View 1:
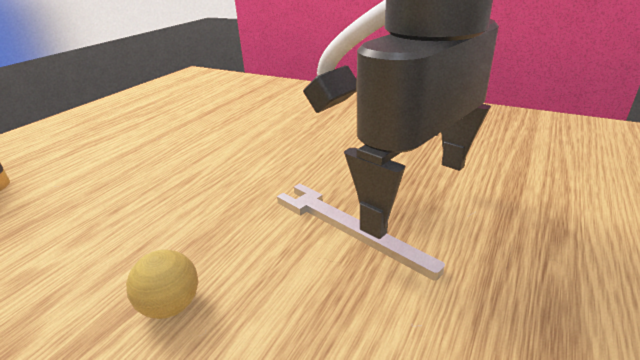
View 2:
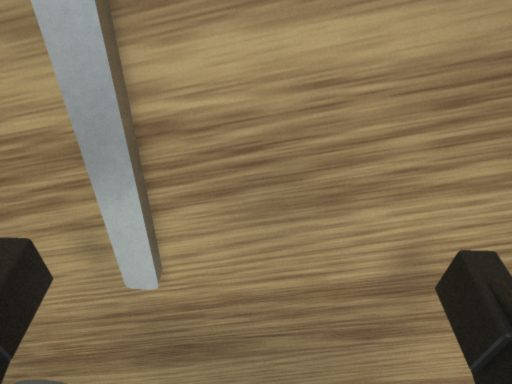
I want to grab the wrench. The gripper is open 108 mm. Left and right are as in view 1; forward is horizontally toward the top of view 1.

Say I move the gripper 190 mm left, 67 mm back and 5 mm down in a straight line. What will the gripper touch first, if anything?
The ball
